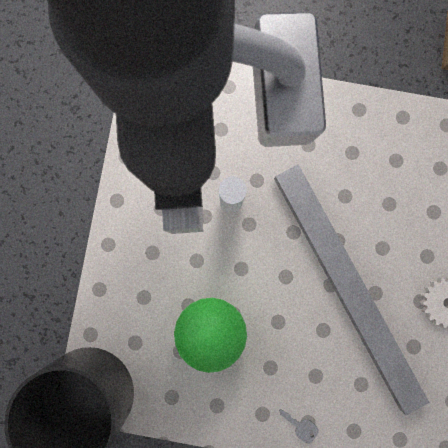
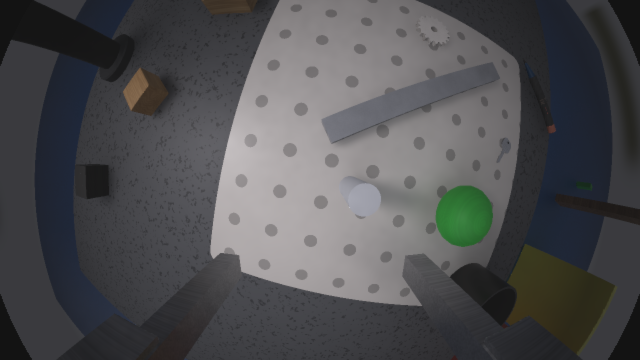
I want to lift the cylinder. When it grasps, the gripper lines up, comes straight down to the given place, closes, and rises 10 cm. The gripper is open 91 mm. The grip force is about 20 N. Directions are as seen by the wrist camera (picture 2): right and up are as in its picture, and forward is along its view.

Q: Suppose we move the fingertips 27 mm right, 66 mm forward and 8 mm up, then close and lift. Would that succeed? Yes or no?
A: No

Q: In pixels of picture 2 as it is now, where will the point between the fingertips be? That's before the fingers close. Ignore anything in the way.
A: (353, 227)

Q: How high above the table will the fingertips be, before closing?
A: 54 mm
